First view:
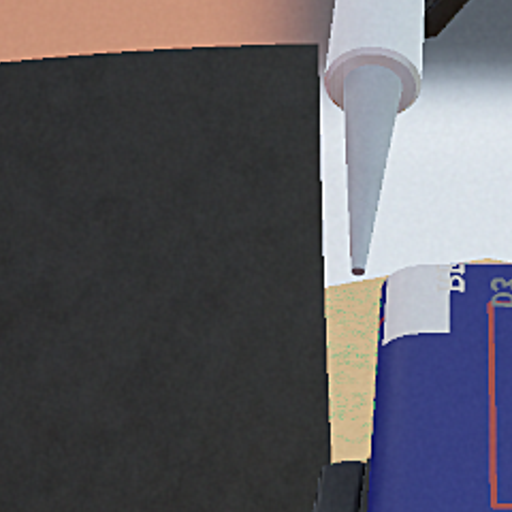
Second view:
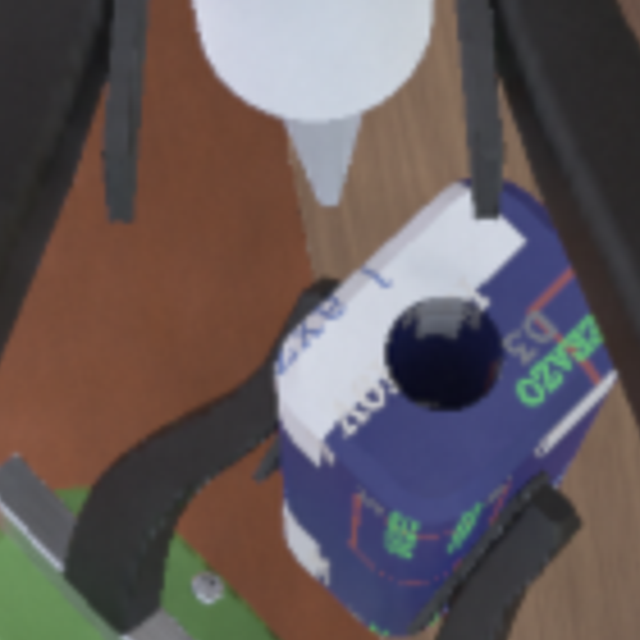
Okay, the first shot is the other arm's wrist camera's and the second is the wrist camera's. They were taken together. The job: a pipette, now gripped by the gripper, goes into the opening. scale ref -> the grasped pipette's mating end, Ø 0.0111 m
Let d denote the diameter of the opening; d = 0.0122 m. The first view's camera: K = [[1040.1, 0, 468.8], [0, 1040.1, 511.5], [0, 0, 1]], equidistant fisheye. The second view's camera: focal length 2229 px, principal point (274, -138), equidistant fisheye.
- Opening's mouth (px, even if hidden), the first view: (468, 319)
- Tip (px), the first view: (358, 271)
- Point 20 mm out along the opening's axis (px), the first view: (468, 225)
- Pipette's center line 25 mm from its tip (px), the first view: (366, 163)
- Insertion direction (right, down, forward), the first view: [0.00, 0.88, -0.48]
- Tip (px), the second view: (328, 195)
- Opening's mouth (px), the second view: (444, 353)
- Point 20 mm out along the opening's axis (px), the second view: (456, 297)
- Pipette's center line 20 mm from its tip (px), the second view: (323, 127)
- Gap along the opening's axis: 0.011 m
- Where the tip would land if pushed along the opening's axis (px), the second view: (327, 229)
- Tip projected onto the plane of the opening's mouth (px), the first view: (353, 323)
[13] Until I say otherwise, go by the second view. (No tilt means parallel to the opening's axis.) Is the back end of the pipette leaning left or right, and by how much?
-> Left, 2°
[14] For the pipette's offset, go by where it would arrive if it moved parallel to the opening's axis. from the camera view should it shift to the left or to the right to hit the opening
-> to the right
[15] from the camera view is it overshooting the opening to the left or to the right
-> to the left
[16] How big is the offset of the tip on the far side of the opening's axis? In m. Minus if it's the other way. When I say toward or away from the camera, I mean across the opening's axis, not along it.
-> 0.012
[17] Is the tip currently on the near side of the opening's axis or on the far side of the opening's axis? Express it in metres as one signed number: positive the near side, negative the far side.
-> -0.012
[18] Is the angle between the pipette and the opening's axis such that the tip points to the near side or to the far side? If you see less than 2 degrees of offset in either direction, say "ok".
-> ok
